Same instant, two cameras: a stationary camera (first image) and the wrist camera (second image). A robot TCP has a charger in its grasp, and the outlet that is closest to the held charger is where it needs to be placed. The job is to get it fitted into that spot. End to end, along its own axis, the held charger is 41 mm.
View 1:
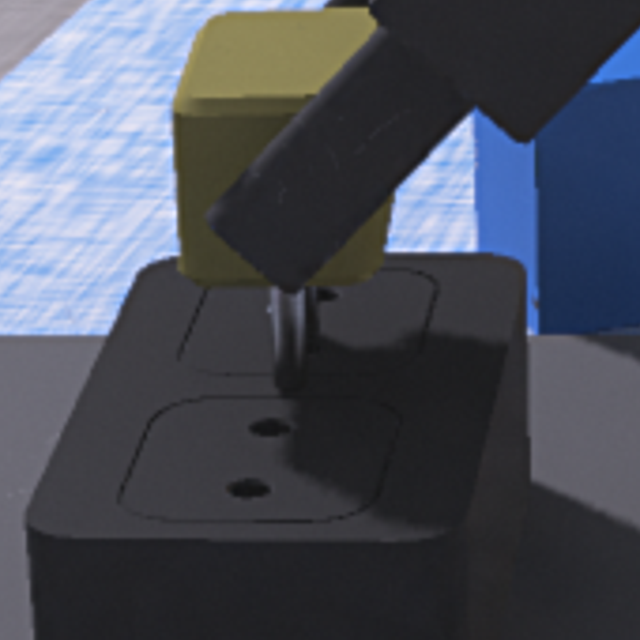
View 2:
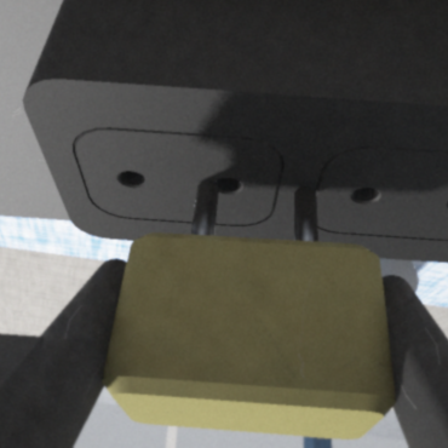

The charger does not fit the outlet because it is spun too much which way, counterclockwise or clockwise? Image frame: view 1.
counterclockwise
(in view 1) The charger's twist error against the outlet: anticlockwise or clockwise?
The twist error is anticlockwise.
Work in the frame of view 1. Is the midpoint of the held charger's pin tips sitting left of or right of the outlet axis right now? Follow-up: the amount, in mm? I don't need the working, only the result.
left, 2.0 mm
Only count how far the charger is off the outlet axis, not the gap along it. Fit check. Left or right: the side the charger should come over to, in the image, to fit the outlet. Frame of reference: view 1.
Right
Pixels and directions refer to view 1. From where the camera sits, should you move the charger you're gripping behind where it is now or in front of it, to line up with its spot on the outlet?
Behind
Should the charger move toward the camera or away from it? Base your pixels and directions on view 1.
away
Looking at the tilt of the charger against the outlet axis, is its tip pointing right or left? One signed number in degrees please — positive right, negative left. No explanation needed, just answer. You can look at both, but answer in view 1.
0
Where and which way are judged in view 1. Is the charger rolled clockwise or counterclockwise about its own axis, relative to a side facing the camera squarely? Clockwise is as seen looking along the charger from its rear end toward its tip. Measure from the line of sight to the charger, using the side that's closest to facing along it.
clockwise
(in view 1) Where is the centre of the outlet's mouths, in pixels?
(310, 320)
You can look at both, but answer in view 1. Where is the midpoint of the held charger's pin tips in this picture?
(296, 360)
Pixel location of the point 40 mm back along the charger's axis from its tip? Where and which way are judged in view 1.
(283, 57)
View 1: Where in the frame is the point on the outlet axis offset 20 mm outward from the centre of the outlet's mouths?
(303, 175)
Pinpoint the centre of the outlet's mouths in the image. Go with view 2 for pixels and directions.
(180, 183)
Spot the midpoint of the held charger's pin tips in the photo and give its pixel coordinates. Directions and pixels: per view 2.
(256, 188)
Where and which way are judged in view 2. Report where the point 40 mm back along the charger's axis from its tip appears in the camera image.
(245, 412)
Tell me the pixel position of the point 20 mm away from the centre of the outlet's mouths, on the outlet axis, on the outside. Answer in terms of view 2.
(166, 278)
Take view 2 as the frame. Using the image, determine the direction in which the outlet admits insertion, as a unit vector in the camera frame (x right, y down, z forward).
[0.06, -0.80, 0.60]
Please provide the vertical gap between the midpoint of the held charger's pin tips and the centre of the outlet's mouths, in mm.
0.3 mm
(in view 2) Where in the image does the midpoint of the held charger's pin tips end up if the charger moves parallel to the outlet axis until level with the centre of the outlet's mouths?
(256, 187)
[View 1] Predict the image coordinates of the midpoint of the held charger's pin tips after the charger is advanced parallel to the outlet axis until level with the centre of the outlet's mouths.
(297, 362)
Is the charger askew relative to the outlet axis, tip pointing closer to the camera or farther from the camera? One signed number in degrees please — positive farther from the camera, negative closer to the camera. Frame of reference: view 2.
0
